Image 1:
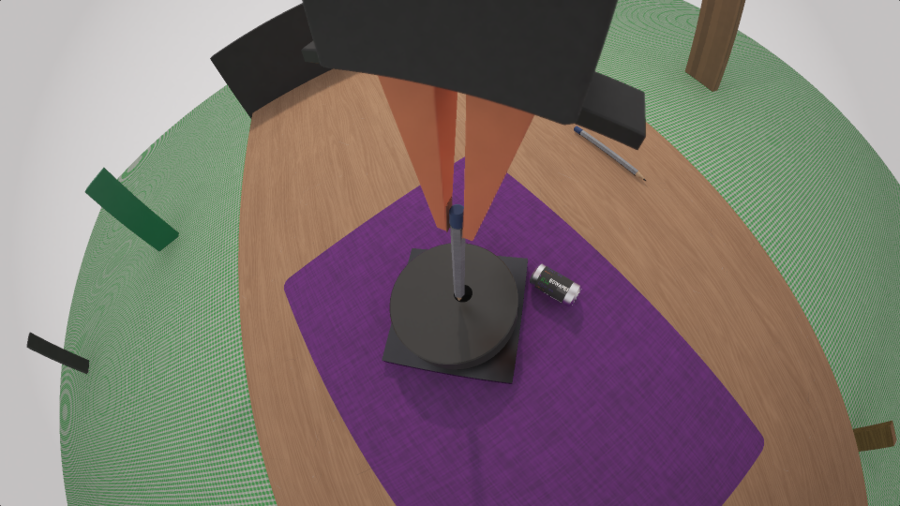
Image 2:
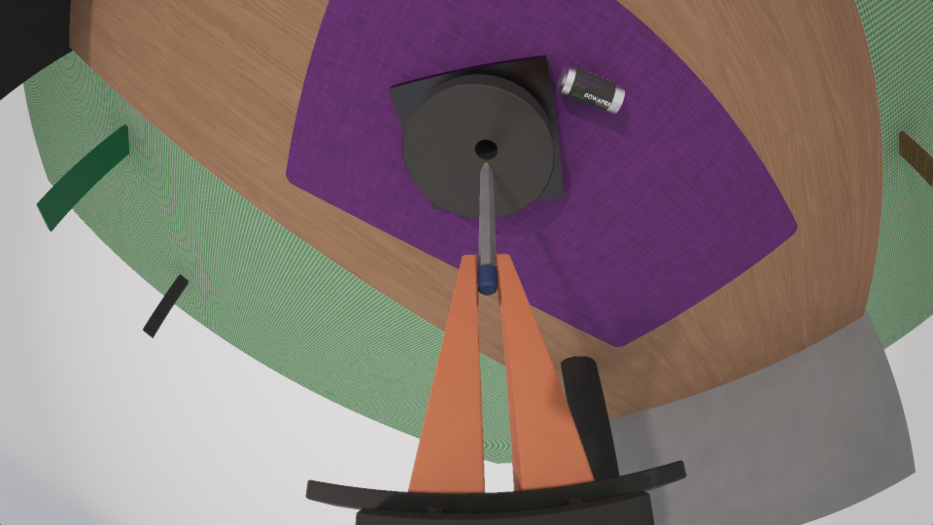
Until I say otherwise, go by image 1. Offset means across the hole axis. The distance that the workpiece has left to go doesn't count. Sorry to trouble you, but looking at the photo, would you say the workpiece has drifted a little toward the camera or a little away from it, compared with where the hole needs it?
toward

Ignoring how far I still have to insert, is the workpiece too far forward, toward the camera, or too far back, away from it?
It's too far forward.

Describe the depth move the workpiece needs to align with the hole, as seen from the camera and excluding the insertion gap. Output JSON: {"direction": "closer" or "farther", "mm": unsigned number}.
{"direction": "farther", "mm": 6}

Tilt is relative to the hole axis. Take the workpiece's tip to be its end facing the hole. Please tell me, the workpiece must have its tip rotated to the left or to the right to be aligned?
To the right.

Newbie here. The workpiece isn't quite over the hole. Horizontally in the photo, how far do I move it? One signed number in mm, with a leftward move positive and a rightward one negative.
-5 mm
